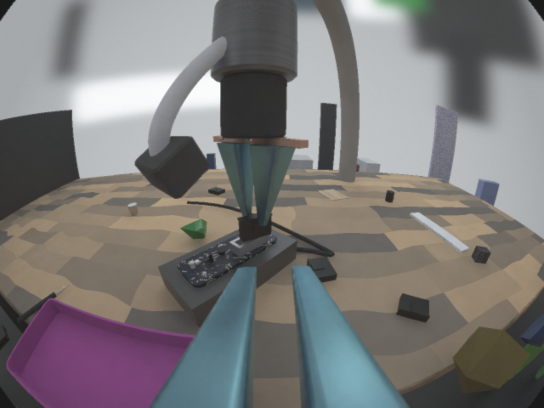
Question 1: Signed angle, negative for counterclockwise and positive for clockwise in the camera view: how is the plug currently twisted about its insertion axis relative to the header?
17°
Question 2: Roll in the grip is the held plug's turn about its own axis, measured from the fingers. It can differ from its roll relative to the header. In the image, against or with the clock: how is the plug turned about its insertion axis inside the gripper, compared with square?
with the clock
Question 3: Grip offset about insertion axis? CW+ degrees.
+20°
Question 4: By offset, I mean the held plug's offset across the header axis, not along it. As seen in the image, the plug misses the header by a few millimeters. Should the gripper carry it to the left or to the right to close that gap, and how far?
To the left, 7 mm
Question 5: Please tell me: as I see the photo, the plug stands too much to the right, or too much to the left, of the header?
Too much to the right
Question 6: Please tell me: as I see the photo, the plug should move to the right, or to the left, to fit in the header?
To the left
